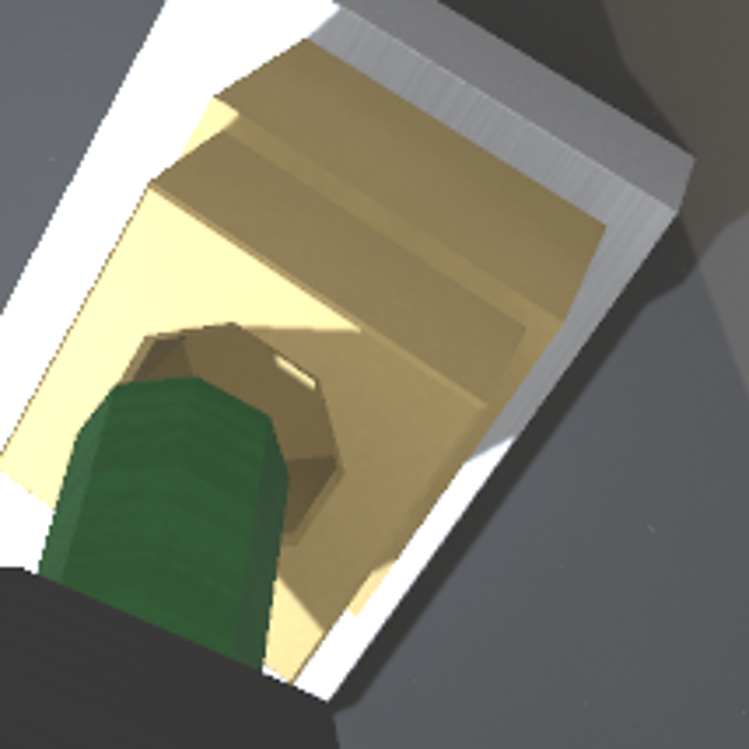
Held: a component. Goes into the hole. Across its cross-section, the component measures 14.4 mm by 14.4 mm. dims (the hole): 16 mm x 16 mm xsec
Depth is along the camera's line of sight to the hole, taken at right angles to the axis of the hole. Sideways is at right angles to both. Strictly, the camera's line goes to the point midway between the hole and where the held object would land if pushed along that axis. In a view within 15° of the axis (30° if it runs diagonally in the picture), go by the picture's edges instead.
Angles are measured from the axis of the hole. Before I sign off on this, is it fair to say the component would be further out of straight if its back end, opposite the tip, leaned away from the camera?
Yes

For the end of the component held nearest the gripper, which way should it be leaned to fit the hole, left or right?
left

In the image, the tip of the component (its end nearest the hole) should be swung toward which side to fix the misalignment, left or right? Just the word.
right

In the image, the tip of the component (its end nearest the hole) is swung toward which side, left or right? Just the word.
left

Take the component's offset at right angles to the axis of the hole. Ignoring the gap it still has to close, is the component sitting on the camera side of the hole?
No

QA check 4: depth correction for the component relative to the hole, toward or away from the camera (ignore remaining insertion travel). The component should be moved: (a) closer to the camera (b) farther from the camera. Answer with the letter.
a

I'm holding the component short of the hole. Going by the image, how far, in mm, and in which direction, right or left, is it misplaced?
1.4 mm, left
